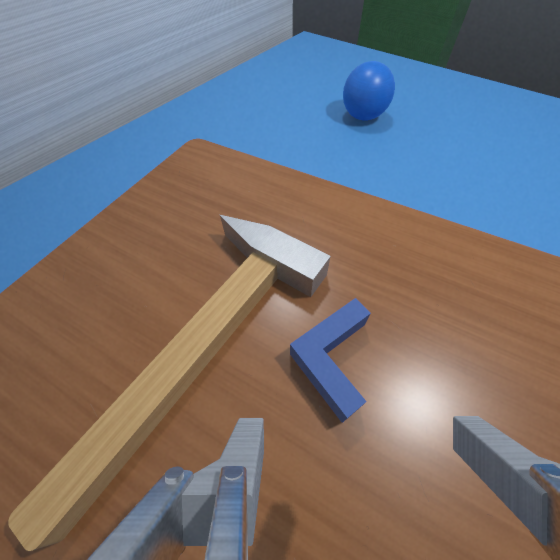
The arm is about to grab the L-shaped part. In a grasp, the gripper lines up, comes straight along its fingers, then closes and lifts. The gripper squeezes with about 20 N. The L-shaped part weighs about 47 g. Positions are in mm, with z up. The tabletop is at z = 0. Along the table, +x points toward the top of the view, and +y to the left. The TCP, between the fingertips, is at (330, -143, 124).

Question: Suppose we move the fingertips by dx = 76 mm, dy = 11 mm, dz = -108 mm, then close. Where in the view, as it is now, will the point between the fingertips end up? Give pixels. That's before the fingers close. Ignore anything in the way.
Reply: (304, 344)

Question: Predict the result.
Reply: It's held firmly, and lifts cleanly.

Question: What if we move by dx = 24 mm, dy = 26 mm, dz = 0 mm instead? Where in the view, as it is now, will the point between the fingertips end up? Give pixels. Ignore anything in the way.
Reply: (286, 368)

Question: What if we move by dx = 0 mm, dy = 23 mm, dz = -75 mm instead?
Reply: (293, 448)

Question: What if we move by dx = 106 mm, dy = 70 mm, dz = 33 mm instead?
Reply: (191, 176)

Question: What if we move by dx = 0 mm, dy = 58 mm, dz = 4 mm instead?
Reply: (198, 433)

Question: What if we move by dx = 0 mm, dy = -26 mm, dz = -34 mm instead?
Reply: (400, 442)

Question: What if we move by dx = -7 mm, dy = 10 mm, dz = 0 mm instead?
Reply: (331, 455)

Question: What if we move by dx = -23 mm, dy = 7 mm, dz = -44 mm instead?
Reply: (330, 501)

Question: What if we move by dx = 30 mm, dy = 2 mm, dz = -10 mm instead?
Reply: (339, 362)
